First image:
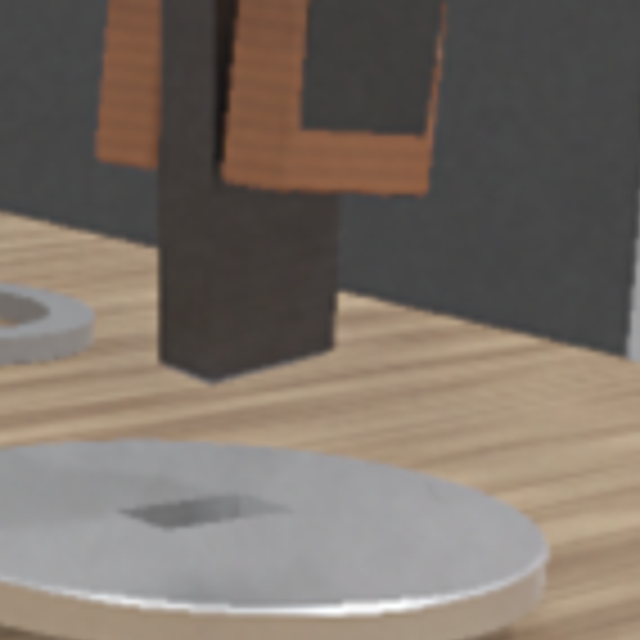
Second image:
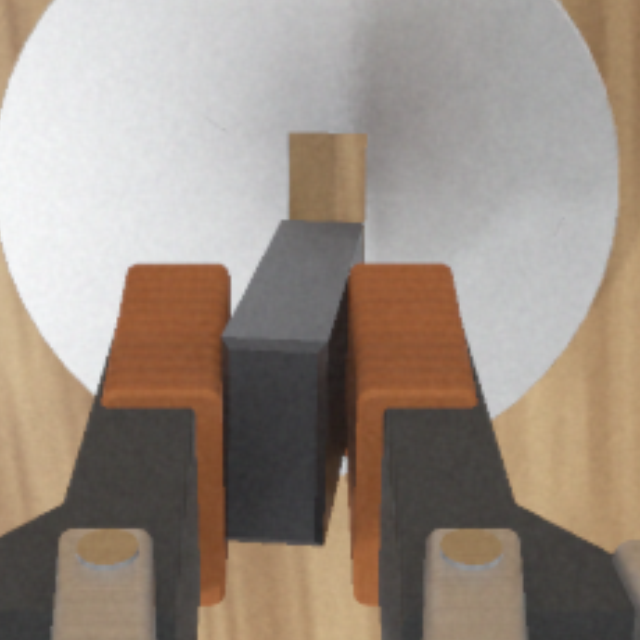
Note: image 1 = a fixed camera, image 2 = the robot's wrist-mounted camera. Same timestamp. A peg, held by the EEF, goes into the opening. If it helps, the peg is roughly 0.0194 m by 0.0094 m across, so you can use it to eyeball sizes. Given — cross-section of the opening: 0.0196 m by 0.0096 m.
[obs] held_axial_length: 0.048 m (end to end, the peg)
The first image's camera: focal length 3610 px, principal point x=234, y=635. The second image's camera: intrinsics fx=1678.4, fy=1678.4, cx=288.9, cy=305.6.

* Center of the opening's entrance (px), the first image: x=204, y=510
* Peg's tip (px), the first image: x=247, y=361
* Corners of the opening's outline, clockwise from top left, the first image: x=113, y=511, x=240, y=492, x=293, y=510, x=166, y=530
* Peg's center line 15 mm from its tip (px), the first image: x=249, y=238
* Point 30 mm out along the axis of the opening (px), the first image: x=219, y=257
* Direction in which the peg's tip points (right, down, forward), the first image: [-0.01, 0.92, 0.39]
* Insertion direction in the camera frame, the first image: [-0.06, 0.96, 0.28]
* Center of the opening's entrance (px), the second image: x=326, y=209
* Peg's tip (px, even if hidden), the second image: x=321, y=301
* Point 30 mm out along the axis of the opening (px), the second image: x=319, y=301
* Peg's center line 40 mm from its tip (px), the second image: x=282, y=417
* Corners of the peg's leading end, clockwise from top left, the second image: x=289, y=225, x=356, y=227, x=353, y=375, x=287, y=372
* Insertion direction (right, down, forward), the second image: [0.05, -0.38, 0.92]
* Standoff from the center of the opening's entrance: 17.4 mm
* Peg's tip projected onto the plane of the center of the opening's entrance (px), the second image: x=325, y=248
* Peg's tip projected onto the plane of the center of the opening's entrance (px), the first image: x=237, y=505
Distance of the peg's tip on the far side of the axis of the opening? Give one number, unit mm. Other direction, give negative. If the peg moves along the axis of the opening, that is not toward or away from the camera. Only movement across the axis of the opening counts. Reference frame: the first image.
3.4
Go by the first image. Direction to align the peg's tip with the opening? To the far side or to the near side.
Near side
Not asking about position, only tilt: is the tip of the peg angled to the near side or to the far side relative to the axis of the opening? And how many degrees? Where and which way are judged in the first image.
Far side, 7°
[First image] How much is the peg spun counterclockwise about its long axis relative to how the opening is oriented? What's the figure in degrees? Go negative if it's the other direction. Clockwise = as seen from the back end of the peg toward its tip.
0
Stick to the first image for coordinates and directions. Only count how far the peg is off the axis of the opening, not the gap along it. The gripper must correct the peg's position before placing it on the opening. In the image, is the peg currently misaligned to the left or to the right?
To the right
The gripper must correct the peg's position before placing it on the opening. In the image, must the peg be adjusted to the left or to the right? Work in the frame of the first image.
To the left
